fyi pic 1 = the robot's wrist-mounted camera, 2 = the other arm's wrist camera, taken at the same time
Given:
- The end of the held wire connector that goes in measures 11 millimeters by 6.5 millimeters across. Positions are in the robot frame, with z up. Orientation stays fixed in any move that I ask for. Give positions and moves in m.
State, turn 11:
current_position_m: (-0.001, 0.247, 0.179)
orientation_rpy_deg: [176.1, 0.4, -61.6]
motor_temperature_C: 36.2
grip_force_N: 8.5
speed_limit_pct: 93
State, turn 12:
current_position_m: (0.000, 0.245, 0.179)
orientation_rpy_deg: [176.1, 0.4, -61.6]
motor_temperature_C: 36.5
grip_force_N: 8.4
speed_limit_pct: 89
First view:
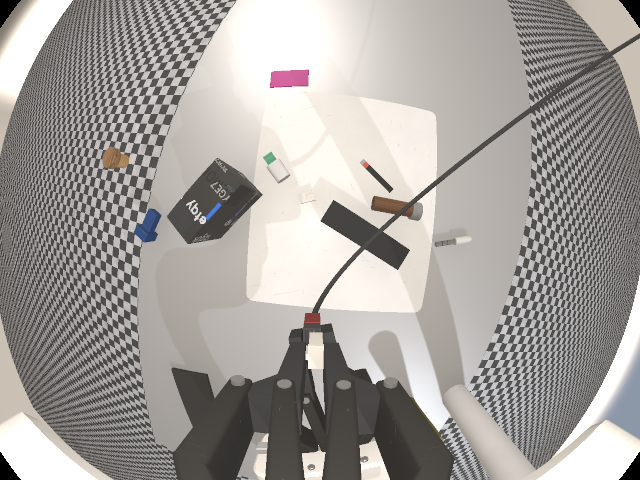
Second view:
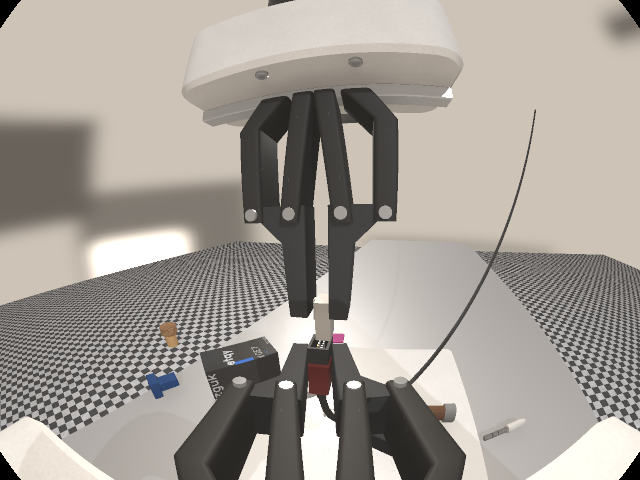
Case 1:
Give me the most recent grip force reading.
8.4 N

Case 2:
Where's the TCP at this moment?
(0.000, 0.245, 0.179)
